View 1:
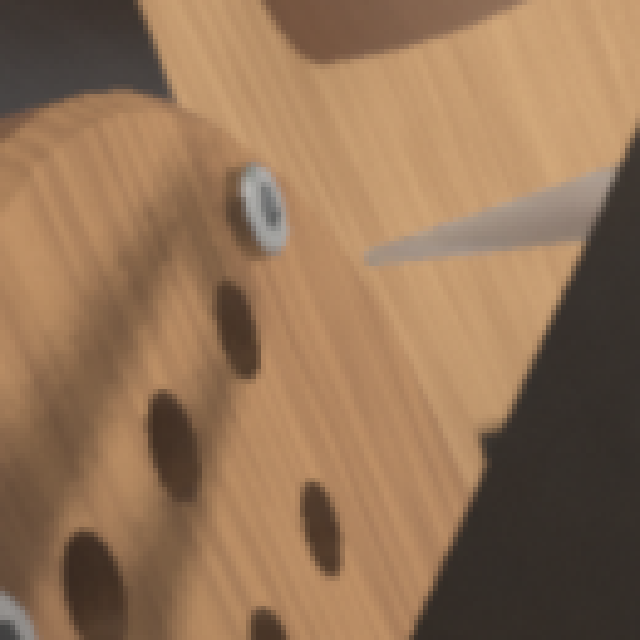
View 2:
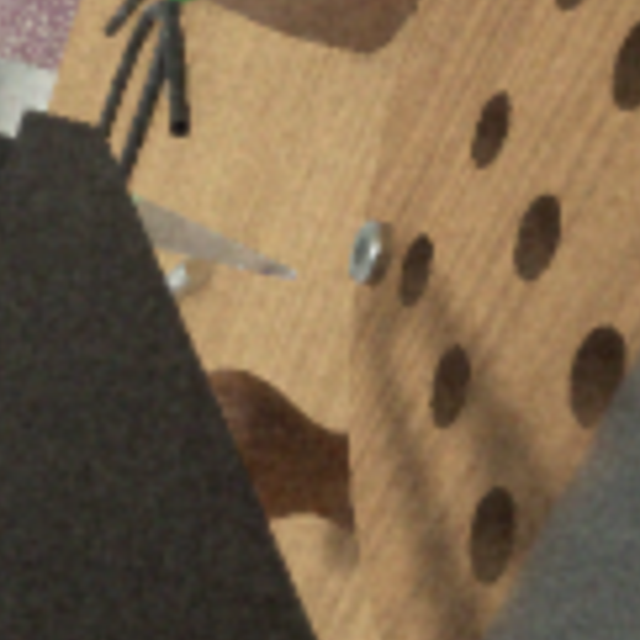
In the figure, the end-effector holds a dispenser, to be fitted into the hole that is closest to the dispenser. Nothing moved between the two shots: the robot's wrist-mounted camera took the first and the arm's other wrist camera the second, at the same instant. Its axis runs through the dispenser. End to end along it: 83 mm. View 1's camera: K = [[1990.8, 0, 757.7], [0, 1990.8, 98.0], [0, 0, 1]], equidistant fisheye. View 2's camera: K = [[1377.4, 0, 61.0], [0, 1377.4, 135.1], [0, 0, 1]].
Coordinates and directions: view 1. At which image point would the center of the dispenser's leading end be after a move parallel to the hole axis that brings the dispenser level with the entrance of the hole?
x=216, y=296
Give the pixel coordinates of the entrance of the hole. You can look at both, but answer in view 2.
x=415, y=270
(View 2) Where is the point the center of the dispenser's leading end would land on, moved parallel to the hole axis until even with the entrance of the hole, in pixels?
x=403, y=305
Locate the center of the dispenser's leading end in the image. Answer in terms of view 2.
x=294, y=275
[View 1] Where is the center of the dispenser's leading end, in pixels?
x=366, y=258
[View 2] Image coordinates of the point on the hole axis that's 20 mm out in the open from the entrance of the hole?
x=215, y=216
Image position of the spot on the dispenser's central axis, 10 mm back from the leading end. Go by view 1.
x=513, y=225
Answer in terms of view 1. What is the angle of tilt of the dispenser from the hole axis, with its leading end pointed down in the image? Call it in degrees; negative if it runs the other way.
-2
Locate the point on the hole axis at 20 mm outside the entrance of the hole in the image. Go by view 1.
x=512, y=261
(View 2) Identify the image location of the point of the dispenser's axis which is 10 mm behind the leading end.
x=195, y=240
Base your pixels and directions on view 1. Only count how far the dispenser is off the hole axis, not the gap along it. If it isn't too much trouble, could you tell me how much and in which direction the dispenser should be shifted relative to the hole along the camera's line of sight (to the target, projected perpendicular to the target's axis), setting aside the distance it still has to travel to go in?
2.4 mm away from the camera
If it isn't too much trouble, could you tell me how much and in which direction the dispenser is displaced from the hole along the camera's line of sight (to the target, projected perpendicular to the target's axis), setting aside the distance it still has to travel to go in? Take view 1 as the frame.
2.4 mm toward the camera
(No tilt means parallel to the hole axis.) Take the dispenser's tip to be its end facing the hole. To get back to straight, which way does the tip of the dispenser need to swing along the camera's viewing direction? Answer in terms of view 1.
Away from the camera
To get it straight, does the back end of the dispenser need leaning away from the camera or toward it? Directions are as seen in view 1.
Toward the camera
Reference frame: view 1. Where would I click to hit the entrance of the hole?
x=237, y=330
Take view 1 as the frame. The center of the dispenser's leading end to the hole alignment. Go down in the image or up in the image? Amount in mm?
Down, 2.6 mm
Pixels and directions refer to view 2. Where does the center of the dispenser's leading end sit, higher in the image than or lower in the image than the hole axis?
Lower
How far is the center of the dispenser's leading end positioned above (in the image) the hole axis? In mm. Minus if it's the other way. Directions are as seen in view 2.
-3.4
